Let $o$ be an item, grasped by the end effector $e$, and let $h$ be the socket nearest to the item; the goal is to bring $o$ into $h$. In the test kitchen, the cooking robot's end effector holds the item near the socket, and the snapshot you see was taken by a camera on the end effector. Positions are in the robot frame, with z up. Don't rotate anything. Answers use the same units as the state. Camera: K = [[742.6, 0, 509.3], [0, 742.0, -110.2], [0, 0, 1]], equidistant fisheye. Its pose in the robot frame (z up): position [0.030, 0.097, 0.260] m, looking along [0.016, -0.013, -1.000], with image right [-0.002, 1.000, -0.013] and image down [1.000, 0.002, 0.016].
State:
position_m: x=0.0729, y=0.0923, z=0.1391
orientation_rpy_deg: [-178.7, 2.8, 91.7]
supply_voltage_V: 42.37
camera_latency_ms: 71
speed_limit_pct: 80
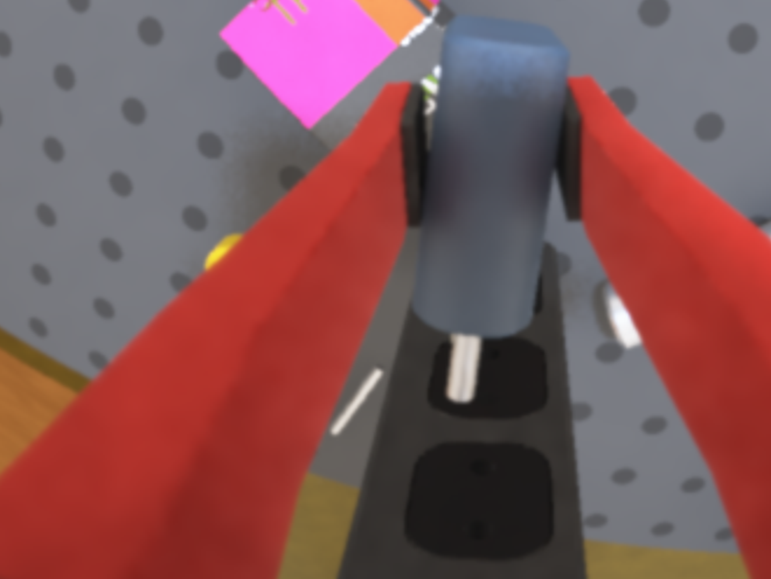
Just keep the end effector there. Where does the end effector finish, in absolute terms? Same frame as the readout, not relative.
x=0.0729, y=0.0923, z=0.1391
